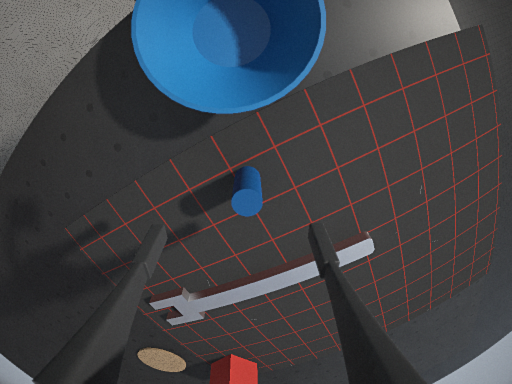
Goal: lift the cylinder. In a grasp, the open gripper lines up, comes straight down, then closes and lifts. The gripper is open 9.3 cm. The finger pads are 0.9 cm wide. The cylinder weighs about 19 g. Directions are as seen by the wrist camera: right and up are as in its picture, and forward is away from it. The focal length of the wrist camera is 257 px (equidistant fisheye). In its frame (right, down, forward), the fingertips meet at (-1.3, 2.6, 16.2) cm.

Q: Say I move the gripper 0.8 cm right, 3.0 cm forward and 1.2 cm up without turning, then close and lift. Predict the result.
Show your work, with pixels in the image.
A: Open fingertips: (189, 210) and (311, 208)
Their height above the table: 5.4 cm
Way in: clear.
Between the pads: nothing. They close 0.5 cm short of it.
Answer: The fingers miss it, and close on air.

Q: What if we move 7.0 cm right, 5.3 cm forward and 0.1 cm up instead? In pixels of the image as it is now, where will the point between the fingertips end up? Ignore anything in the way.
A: (323, 221)

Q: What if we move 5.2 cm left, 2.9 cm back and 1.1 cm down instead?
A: (142, 257)

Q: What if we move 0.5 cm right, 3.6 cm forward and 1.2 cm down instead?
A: (245, 240)

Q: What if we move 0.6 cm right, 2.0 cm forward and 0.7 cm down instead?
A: (247, 237)
